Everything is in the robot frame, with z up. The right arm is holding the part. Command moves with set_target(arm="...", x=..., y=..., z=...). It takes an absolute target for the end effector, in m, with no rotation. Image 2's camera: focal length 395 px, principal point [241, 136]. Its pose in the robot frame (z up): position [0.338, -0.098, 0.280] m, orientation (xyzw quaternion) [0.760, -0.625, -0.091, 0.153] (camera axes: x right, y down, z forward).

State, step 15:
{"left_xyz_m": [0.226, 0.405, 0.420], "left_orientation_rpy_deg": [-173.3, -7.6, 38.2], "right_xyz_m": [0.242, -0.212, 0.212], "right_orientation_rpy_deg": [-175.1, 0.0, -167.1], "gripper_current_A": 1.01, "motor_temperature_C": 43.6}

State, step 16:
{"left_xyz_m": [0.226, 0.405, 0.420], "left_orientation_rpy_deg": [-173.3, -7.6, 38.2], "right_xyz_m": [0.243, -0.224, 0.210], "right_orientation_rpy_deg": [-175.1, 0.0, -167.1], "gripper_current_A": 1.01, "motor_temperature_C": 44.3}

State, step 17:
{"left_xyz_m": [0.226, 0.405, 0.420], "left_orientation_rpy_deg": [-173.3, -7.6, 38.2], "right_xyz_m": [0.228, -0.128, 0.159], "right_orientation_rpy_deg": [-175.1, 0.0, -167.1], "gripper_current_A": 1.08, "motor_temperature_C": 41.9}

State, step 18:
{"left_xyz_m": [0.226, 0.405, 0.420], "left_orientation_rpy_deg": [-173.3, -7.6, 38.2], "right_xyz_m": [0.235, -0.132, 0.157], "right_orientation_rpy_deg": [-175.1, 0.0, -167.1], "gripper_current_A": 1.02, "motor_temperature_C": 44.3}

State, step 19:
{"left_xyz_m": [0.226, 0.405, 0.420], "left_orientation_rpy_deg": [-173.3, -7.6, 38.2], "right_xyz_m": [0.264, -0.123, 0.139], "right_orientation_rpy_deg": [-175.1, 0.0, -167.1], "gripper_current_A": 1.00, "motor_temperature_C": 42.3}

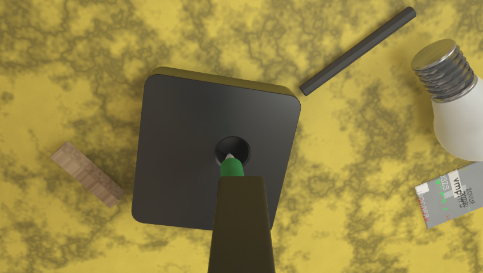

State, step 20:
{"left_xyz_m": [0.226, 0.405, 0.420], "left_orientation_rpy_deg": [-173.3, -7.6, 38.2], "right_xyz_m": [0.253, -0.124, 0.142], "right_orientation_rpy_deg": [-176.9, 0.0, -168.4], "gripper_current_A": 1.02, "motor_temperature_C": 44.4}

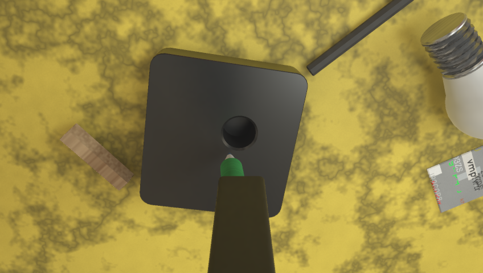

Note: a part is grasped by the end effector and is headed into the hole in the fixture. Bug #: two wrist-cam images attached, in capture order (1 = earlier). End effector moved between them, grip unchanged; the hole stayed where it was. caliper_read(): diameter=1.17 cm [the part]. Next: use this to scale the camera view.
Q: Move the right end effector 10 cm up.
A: set_target(arm="right", x=0.253, y=-0.124, z=0.242)
